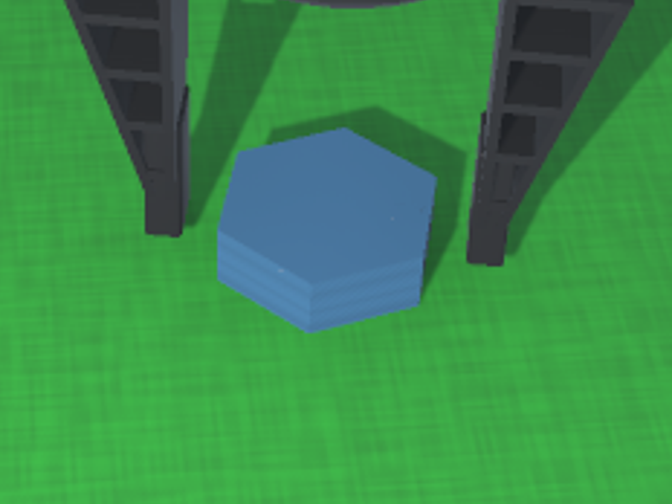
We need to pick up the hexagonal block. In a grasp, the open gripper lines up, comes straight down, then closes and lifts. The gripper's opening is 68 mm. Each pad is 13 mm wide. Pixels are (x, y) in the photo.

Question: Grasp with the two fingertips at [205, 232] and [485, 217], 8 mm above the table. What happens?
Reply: It's held firmly, and lifts cleanly.
